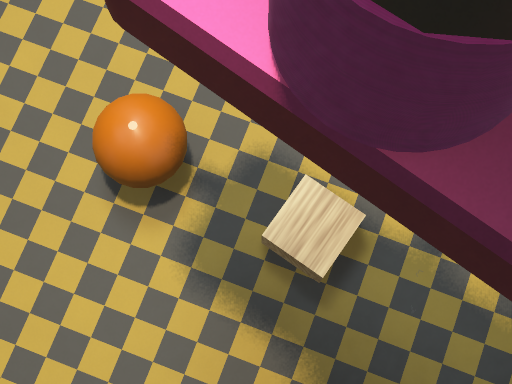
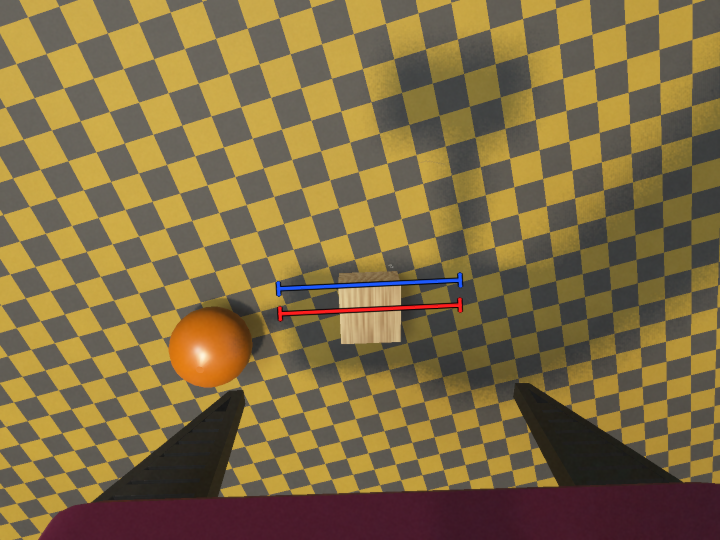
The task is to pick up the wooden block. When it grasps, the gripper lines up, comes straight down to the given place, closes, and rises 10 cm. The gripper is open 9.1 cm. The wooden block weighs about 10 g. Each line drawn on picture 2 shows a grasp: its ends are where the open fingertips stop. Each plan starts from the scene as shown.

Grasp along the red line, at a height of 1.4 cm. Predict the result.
It's held firmly, and lifts cleanly.

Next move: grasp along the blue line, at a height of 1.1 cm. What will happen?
It's held firmly, and lifts cleanly.
